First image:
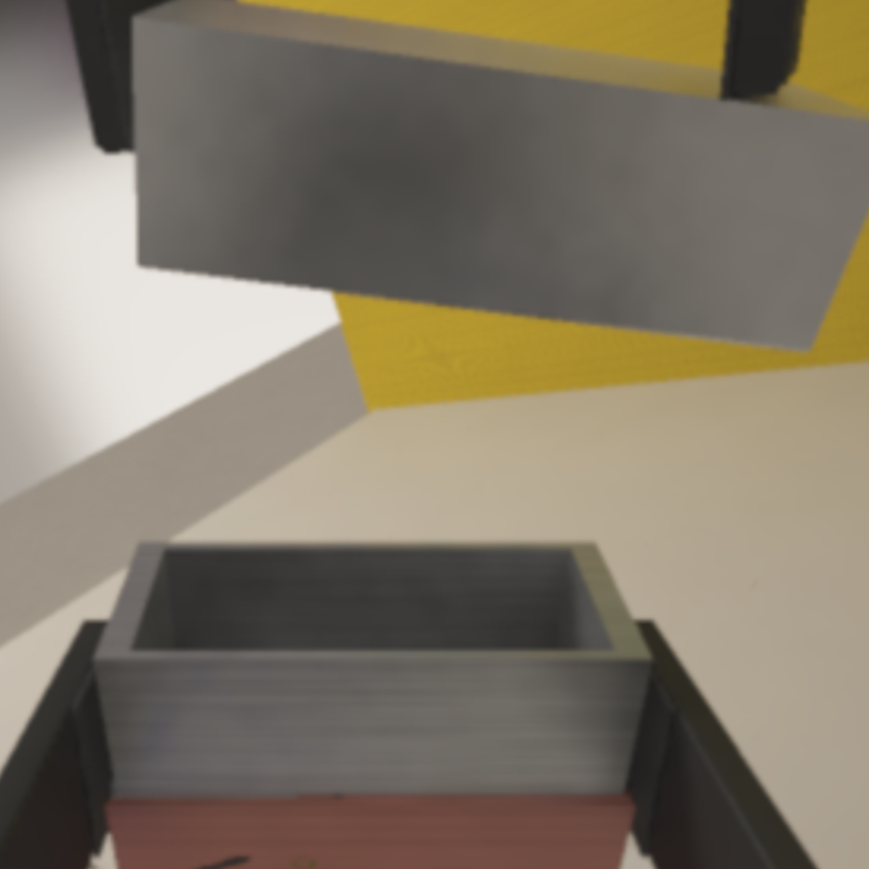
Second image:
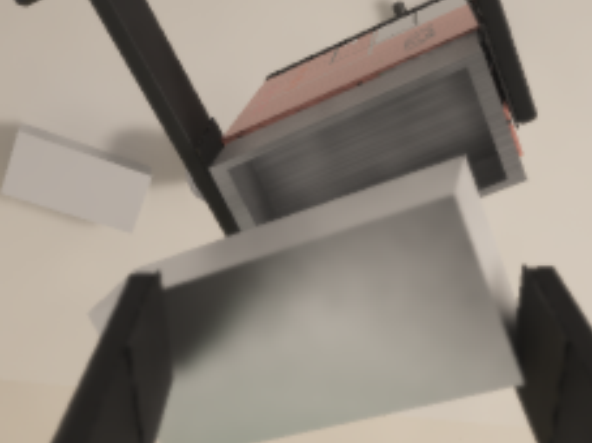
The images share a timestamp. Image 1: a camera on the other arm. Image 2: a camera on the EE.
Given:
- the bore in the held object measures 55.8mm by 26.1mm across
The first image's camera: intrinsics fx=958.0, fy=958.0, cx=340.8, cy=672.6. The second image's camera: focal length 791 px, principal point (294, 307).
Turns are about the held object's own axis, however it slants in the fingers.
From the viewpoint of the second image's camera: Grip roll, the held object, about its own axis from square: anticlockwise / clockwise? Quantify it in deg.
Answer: 23° anticlockwise
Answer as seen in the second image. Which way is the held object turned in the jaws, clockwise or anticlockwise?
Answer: Anticlockwise
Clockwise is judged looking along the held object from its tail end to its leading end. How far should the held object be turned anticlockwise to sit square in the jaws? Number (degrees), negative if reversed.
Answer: -23
